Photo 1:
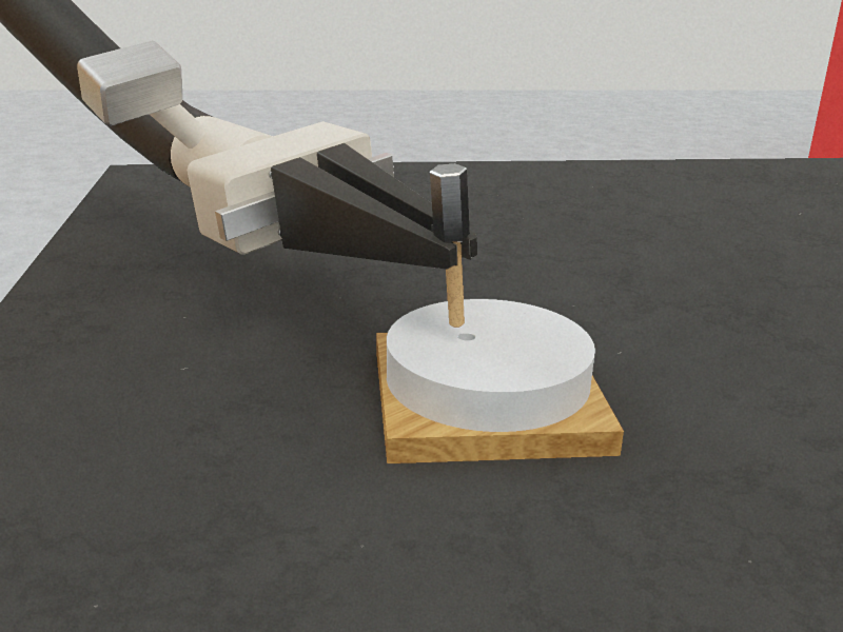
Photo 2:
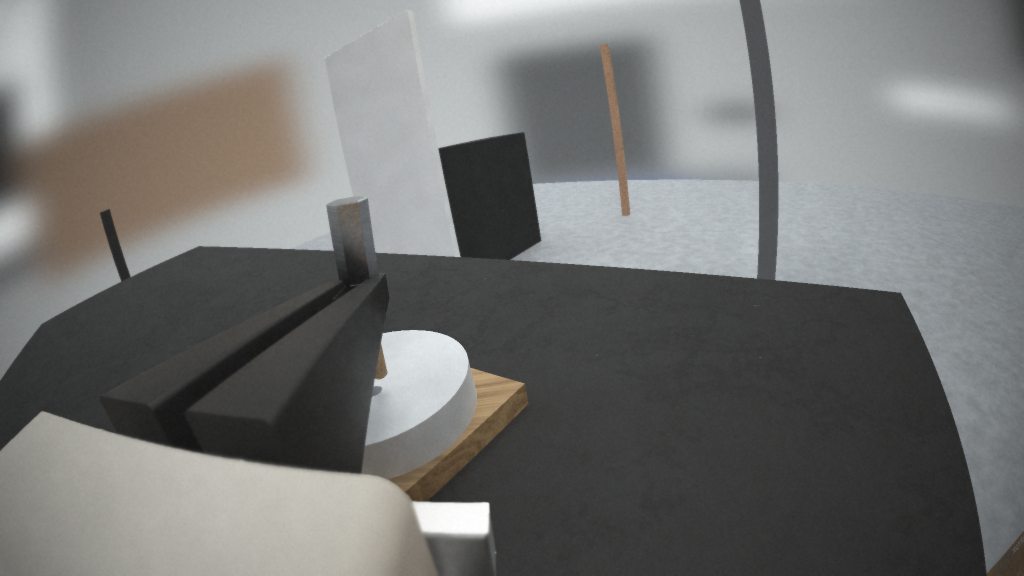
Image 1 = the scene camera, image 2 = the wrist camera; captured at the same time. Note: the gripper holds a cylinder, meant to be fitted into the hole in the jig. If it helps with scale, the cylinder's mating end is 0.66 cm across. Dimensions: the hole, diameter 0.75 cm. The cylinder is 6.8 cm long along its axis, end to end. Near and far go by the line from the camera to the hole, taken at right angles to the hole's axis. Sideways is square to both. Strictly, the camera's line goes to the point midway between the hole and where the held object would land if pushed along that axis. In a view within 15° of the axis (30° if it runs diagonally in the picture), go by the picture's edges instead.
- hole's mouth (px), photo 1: (466, 336)
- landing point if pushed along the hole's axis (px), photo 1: (456, 339)
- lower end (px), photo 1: (456, 324)
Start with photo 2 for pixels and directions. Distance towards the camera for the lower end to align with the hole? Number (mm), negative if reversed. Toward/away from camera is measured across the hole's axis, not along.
-3.0
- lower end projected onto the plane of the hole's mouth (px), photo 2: (385, 390)
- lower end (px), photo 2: (379, 376)
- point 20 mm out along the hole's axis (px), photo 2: (356, 348)
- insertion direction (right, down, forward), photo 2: [0.16, 0.91, 0.37]
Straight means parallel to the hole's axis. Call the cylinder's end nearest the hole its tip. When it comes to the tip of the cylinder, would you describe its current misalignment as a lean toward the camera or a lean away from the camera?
Away
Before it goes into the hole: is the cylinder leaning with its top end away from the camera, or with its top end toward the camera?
toward
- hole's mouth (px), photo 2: (372, 390)
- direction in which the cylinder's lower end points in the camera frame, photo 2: [0.05, 0.92, 0.38]
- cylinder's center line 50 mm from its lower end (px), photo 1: (450, 213)
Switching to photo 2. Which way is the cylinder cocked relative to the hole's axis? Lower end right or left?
left
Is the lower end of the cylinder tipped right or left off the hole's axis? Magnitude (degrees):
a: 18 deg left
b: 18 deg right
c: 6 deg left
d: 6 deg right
c
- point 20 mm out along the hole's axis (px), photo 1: (468, 293)
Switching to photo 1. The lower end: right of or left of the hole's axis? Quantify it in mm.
left, 4.3 mm
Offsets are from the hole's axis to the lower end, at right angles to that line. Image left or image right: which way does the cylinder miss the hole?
Image left
